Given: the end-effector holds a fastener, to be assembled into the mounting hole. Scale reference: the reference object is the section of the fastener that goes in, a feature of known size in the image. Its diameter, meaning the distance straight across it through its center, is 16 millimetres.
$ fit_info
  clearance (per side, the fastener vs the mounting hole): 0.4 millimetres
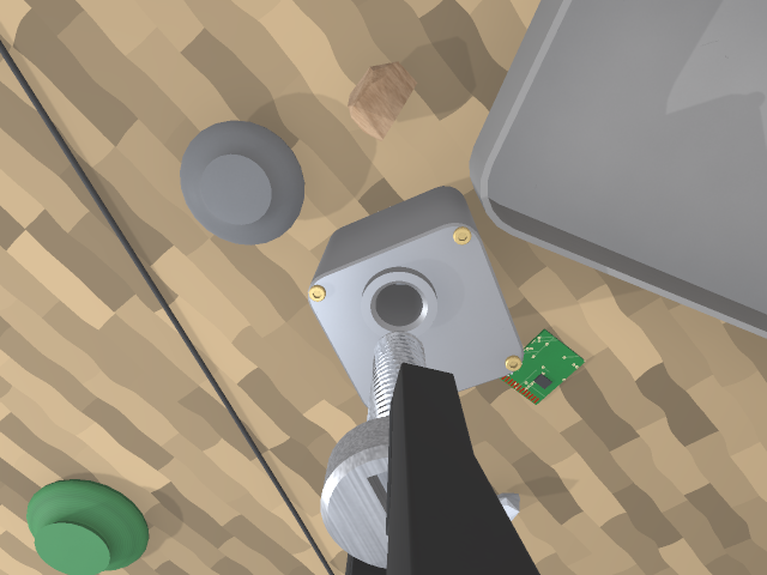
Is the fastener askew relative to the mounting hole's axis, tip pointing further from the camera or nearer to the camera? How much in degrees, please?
4 degrees further

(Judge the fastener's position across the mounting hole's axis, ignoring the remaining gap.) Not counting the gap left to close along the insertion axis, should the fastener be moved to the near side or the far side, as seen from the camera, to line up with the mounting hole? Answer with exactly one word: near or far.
near

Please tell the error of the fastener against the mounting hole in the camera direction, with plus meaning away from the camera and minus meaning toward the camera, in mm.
+3.2 mm

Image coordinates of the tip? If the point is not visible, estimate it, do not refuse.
x=399, y=353

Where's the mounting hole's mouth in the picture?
x=399, y=307

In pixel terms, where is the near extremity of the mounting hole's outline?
x=399, y=285

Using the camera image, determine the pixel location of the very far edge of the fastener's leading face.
x=398, y=373

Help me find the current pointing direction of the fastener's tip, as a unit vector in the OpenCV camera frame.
[0.03, -0.35, 0.94]

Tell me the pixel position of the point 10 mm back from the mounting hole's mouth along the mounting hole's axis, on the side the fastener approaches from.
x=398, y=320

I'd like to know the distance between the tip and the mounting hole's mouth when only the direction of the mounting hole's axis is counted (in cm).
2.58

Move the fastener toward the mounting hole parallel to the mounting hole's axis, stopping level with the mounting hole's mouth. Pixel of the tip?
x=400, y=315

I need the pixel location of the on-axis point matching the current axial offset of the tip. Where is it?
x=397, y=344

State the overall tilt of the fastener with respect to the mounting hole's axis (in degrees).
4

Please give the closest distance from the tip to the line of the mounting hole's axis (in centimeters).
0.32
